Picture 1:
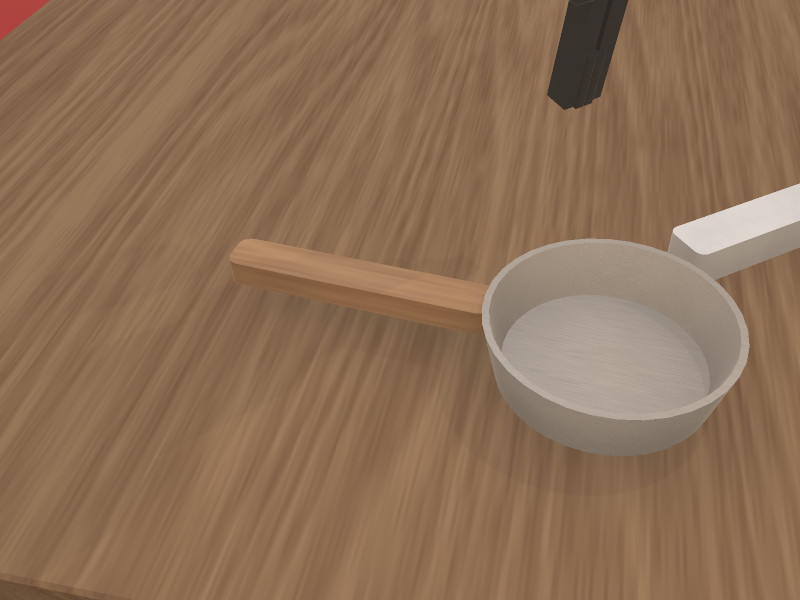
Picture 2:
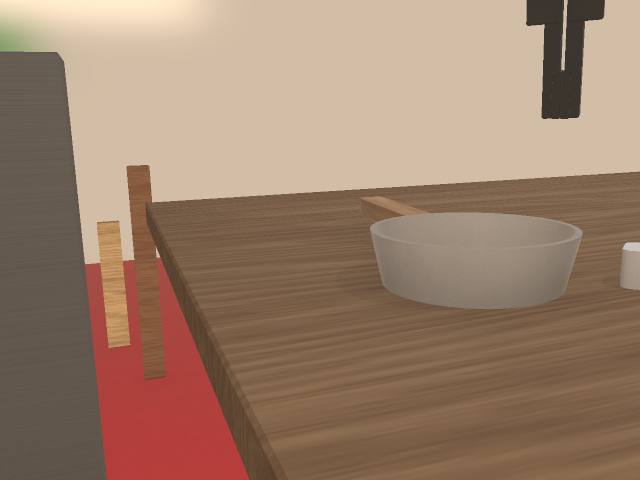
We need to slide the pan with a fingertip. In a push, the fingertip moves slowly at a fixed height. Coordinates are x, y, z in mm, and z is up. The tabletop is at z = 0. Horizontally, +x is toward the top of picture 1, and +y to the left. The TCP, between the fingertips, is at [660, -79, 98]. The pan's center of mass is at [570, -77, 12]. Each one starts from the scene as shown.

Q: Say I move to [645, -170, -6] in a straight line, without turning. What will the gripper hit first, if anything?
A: The hammer

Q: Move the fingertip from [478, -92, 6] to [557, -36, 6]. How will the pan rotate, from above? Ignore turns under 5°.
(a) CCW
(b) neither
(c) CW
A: c

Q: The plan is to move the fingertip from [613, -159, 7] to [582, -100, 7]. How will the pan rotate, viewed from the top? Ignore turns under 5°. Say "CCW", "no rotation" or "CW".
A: no rotation
